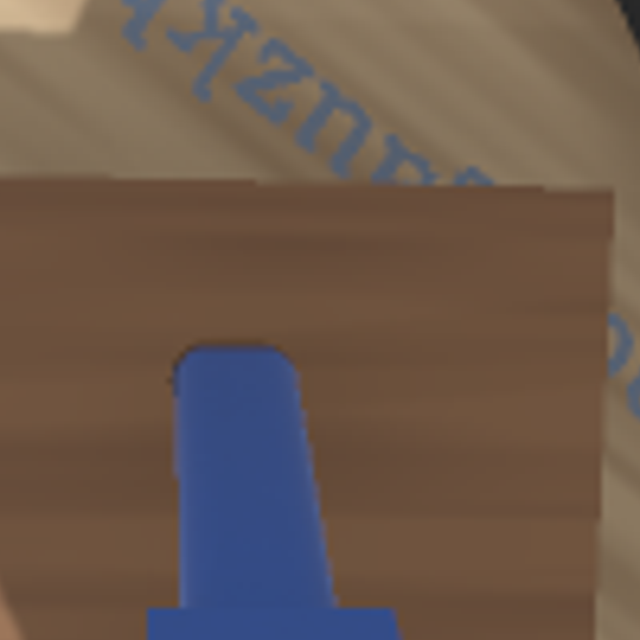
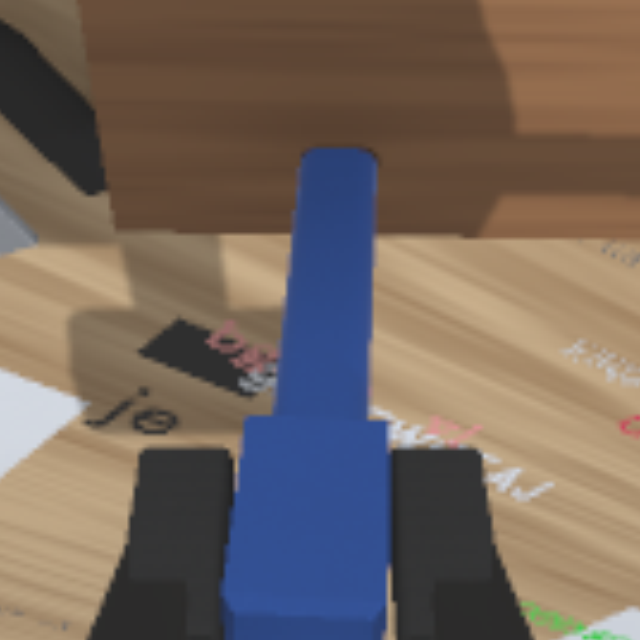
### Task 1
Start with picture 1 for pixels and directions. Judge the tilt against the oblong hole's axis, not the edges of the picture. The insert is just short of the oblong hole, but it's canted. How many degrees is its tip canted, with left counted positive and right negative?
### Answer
+2°
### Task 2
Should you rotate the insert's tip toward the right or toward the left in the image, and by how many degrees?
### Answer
Toward the right, 2°
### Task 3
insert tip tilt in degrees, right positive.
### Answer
-2
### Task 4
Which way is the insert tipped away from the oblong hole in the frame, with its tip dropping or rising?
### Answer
rising
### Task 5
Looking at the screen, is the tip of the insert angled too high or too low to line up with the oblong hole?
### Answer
Too high
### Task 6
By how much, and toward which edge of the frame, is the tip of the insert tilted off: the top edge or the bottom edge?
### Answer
17° toward the top edge
